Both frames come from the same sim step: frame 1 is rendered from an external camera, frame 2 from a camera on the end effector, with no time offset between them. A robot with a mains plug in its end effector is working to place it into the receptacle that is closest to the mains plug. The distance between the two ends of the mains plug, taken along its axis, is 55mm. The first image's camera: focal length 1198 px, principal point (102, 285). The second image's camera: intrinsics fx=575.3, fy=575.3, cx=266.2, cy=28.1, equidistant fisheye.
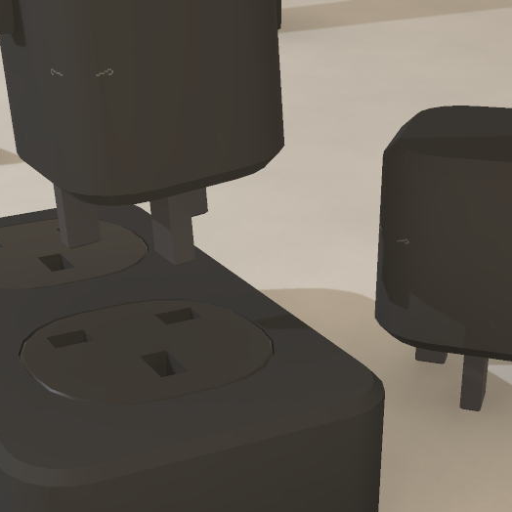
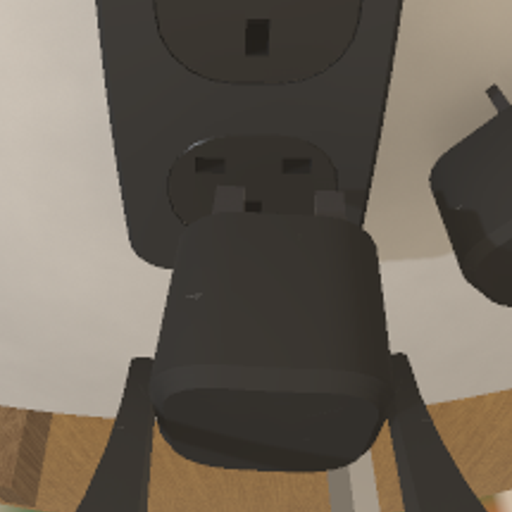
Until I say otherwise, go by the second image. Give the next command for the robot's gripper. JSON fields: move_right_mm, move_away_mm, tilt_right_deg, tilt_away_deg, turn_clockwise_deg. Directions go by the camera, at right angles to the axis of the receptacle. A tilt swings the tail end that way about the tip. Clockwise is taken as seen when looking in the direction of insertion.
{"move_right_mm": -5.8, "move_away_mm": 5.7, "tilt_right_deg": 5, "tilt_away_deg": 1, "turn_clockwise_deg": 0}

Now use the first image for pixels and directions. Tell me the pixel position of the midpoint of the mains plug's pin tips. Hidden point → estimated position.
(157, 244)

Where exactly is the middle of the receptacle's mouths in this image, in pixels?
(146, 346)

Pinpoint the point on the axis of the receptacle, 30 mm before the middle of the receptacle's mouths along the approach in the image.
(141, 187)

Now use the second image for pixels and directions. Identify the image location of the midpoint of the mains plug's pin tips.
(277, 222)

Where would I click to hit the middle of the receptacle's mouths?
(252, 193)

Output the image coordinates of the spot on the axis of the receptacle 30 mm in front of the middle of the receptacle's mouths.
(255, 282)

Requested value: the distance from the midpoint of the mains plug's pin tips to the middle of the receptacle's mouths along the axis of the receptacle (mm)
16.6

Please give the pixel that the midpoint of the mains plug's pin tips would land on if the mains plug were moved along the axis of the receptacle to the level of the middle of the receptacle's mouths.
(274, 176)

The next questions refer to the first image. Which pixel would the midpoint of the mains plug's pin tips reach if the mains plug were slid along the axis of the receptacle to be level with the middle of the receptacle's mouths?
(159, 328)

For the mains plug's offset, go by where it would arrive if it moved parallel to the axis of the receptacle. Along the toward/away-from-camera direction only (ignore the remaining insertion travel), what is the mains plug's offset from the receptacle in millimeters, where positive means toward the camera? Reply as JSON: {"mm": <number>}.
{"mm": -7.7}
